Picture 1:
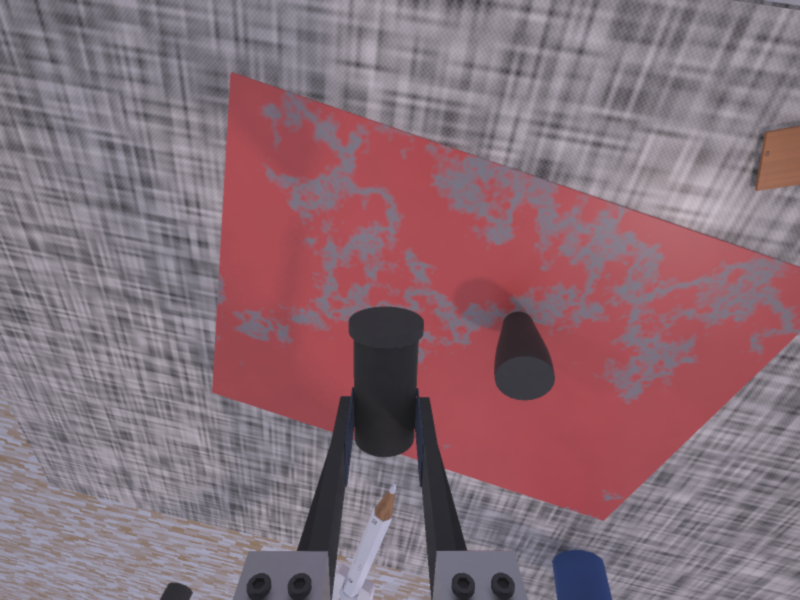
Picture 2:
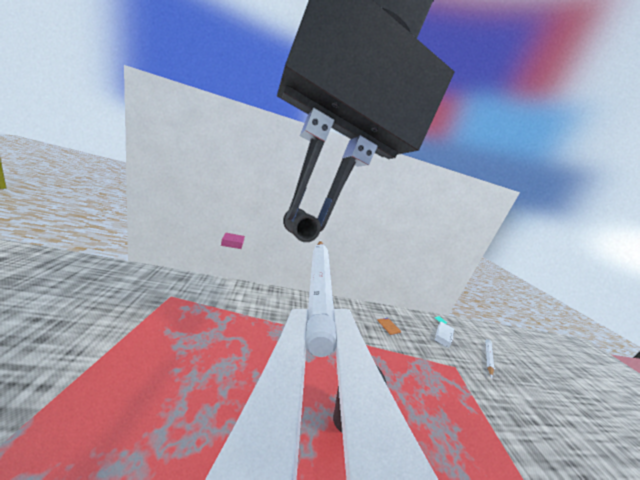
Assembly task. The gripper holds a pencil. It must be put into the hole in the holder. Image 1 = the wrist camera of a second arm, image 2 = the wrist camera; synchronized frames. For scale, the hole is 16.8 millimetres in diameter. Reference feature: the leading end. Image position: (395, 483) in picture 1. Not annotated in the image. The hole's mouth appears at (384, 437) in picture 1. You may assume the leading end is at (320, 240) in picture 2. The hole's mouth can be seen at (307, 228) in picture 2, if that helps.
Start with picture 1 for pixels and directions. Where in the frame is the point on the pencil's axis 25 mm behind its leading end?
(380, 518)
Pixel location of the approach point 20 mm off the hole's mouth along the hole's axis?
(383, 479)
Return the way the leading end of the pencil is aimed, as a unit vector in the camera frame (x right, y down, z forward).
[0.26, -0.82, -0.51]
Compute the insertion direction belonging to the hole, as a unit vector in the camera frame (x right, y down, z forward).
[0.03, -0.94, -0.35]
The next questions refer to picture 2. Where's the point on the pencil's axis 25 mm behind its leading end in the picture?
(320, 253)
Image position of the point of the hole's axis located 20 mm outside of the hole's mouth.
(313, 233)
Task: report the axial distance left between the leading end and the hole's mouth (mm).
24.7
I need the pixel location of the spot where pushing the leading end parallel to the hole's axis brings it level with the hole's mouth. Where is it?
(311, 233)
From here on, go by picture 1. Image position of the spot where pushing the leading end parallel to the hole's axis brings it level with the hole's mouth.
(396, 433)
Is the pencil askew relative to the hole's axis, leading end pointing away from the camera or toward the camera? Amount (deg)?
11.3° toward
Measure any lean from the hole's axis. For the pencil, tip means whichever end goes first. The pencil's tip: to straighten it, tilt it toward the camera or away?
Away, by 11.3°.
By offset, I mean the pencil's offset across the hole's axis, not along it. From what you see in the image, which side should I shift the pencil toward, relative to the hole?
The left
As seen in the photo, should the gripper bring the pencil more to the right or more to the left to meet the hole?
It should bring it more to the left.
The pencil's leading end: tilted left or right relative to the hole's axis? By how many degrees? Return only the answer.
13.4° right
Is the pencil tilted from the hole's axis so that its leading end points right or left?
right
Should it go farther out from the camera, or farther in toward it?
Farther in toward the camera, 2.8 mm.
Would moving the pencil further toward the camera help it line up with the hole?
Yes
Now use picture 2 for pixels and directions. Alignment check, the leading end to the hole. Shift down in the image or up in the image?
up
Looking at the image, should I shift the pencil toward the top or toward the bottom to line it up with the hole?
Shift it toward the top of the image.
